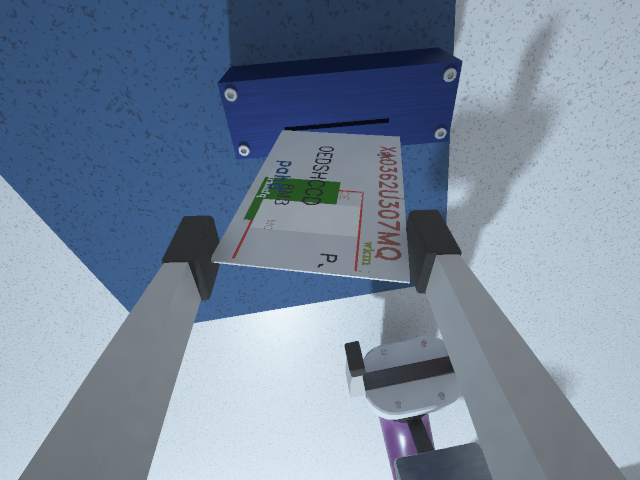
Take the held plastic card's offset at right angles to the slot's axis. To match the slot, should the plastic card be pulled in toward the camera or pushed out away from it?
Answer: Pushed out

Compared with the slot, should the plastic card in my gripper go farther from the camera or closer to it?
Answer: It should go farther from the camera.

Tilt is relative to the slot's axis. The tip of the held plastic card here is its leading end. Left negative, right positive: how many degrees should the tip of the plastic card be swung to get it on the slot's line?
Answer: -11°

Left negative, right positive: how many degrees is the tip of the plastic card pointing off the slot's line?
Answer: 11°

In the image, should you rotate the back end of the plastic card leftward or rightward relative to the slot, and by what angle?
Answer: Rightward, 11°

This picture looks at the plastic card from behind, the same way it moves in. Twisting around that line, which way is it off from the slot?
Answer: Clockwise.

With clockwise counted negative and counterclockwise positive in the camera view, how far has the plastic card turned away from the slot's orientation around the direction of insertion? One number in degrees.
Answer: -4°
